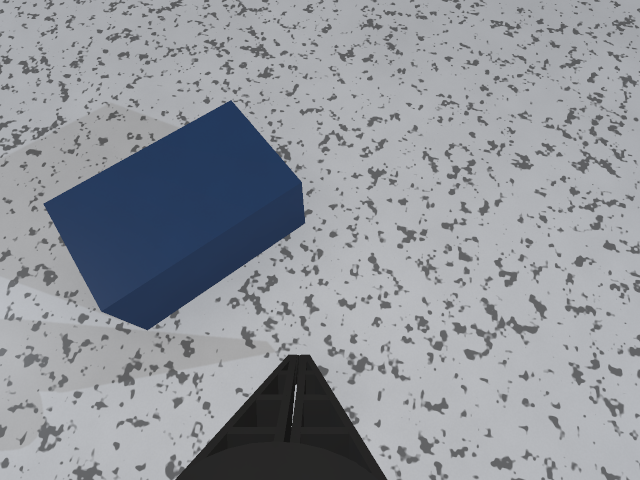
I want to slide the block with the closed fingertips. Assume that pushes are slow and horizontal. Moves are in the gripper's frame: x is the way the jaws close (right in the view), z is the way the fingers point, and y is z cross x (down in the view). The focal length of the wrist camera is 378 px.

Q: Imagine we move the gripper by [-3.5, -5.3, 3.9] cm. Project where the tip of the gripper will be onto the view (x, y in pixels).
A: [236, 232]

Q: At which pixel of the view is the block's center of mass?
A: [189, 214]

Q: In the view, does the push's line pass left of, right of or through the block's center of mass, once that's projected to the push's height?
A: Right of it

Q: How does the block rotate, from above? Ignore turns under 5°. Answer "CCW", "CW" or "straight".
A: CCW

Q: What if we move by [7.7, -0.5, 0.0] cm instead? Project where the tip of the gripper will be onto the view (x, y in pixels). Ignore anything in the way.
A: [463, 349]
